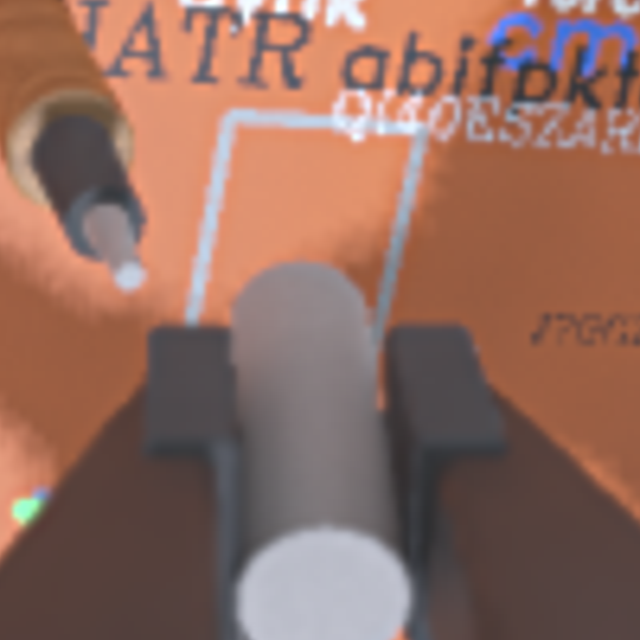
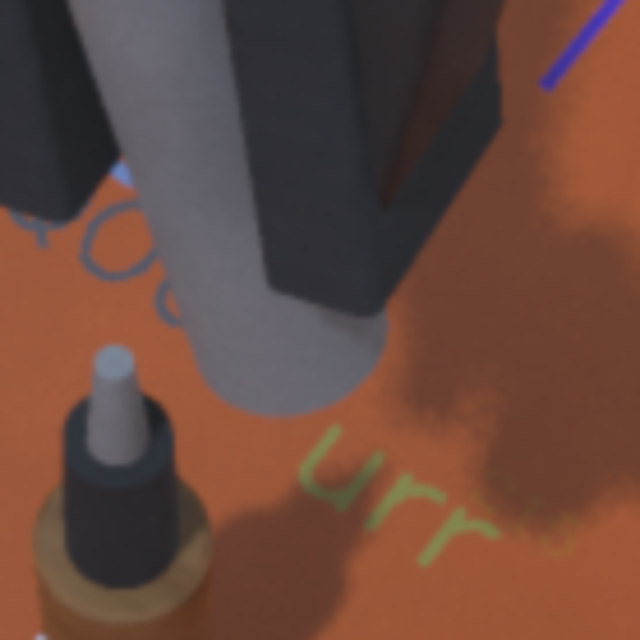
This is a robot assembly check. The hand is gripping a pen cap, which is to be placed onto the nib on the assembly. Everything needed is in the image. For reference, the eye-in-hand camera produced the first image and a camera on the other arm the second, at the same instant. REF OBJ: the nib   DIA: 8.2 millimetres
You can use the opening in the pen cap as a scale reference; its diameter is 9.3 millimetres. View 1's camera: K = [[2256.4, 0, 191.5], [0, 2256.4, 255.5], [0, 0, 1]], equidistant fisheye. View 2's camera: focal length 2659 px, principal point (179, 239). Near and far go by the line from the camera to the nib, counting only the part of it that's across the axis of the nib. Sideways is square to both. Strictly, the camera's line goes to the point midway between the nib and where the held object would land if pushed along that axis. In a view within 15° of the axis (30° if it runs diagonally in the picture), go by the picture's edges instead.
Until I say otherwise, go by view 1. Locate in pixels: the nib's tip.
(130, 276)
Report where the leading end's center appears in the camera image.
(298, 321)
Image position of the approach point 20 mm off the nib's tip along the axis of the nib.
(185, 392)
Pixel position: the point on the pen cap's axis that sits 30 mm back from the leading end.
(316, 519)
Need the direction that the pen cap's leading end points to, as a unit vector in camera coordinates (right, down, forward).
[0.00, -0.43, 0.90]
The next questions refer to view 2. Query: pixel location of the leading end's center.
(290, 336)
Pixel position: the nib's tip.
(114, 362)
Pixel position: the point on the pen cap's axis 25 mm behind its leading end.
(205, 50)
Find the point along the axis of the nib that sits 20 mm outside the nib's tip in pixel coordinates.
(106, 194)
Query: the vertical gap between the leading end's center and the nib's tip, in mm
12 mm
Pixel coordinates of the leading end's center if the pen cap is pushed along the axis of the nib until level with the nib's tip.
(283, 430)
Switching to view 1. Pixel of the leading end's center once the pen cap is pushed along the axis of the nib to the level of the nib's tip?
(259, 256)
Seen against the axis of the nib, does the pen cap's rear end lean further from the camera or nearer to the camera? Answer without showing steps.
nearer
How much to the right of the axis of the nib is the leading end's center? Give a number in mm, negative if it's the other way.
11
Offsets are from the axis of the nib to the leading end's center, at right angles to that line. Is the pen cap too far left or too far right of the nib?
right
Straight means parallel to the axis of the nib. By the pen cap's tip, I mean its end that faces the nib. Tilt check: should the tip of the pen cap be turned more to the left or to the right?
left
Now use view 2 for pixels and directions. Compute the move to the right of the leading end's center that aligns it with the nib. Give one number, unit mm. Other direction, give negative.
-10
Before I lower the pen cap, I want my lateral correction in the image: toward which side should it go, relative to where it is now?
The left.
